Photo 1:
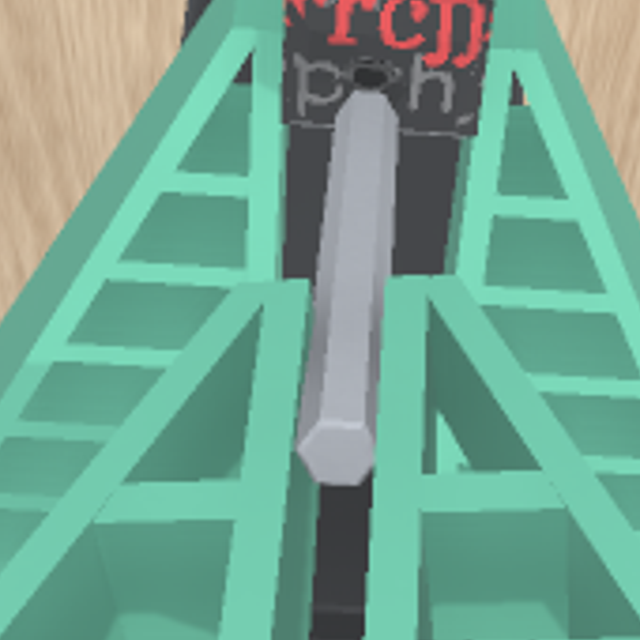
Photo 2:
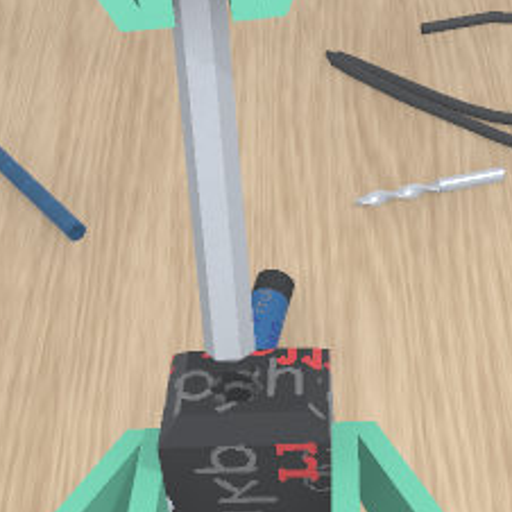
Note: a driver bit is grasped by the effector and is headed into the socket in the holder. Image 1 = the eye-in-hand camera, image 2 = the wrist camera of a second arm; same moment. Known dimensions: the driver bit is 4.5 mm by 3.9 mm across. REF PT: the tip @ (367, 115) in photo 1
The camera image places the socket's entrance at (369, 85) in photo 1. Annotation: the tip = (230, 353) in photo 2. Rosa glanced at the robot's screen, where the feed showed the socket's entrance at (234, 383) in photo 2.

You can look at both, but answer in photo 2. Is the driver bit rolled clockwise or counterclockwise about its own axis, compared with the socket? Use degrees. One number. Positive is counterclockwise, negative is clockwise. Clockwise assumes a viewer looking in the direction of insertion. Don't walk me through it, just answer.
-0.4

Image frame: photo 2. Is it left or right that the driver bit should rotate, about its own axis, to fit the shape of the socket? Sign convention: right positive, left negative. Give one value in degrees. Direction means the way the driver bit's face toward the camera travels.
0.4

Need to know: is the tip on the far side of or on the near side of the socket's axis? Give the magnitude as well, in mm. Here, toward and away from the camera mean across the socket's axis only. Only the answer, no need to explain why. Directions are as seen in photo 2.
0.0 mm

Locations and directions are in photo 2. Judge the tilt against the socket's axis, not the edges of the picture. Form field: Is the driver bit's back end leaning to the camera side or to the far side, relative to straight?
The back end leans 17.1° to the far side.

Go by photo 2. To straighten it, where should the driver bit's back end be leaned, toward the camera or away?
It should be leaned toward the camera.
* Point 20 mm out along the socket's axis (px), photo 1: (357, 277)
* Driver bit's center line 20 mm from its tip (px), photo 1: (357, 239)
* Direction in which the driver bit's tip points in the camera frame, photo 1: [-0.03, -0.39, 0.92]
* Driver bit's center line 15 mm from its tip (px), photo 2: (215, 189)
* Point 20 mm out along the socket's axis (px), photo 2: (210, 195)
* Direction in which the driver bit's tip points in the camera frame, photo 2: [0.05, 0.93, 0.36]
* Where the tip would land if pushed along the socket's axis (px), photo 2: (234, 382)
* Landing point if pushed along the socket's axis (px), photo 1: (369, 85)
